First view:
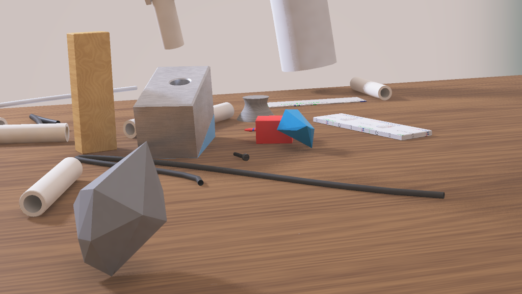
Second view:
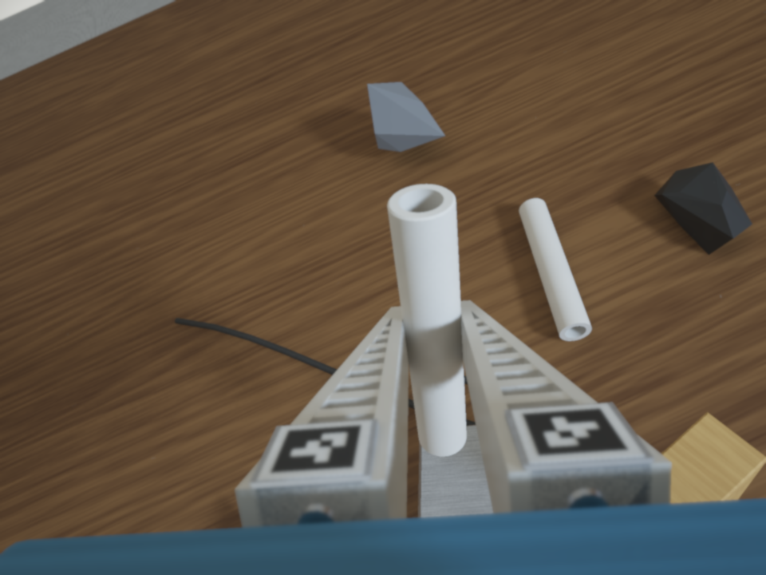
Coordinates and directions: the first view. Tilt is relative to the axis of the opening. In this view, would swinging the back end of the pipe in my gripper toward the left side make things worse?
Yes

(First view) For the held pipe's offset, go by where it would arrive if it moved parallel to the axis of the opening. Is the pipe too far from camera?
No

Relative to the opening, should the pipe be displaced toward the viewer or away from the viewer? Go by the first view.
Away from the viewer

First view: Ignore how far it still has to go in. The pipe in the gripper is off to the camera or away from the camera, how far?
To the camera, 20 mm.

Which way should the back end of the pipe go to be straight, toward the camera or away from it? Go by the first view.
Toward the camera, by 2°.

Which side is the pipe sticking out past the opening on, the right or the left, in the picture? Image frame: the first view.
left

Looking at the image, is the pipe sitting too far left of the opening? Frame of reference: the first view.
Yes
